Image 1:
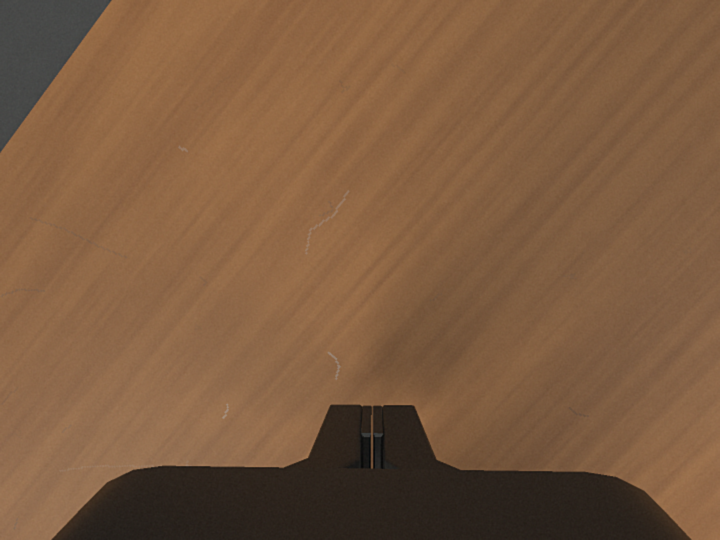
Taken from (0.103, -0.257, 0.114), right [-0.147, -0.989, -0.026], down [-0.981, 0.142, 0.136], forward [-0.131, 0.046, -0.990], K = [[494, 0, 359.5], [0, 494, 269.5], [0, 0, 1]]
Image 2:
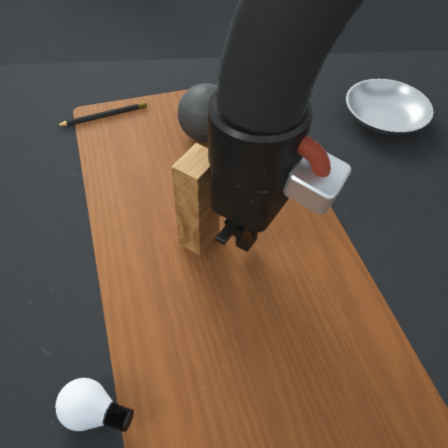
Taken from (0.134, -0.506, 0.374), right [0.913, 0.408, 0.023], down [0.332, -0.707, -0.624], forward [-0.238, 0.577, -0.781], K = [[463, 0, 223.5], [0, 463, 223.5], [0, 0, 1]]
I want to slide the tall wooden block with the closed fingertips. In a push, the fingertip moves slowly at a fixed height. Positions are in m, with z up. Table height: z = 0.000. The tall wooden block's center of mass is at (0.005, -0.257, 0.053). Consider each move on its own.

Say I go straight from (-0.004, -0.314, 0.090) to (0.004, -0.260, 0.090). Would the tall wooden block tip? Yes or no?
Yes

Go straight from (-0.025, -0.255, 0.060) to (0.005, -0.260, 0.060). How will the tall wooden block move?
It starts to tip over.
